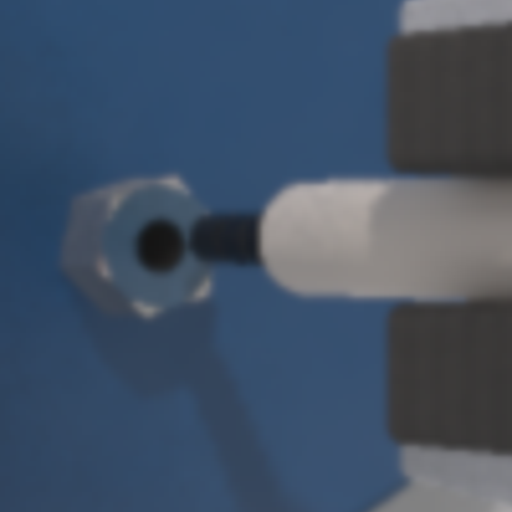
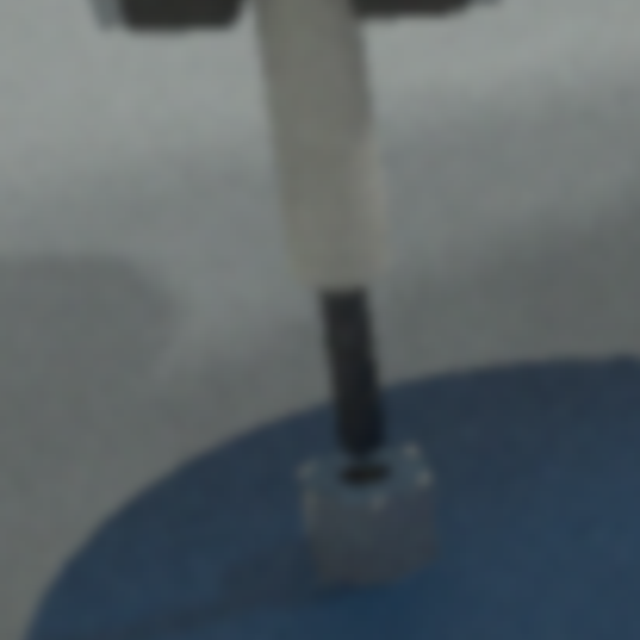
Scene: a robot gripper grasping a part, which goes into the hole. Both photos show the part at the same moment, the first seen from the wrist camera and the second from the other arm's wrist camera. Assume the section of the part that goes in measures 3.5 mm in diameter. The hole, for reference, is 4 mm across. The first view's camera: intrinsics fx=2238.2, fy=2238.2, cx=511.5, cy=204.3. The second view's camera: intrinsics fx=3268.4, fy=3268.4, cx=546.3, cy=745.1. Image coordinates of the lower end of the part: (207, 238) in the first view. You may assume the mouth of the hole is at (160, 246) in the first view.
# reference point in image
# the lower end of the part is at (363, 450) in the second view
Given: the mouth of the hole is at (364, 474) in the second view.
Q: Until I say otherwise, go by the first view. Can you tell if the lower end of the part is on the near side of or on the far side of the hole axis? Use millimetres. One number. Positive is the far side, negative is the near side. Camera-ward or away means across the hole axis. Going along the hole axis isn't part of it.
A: 2.1

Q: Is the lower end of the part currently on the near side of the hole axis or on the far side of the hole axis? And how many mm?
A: 2.1 mm to the far side

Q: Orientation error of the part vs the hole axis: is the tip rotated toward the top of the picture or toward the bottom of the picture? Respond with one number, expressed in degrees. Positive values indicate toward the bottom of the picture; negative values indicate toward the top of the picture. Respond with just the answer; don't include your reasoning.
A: 0

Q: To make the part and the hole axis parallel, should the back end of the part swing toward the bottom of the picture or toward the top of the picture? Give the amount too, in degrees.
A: 0 degrees
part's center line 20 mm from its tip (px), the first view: (356, 238)
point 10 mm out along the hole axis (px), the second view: (348, 347)
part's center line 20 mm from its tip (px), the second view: (329, 186)
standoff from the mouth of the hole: 3.0 mm
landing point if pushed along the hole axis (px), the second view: (368, 488)
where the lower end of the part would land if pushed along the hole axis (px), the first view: (187, 238)
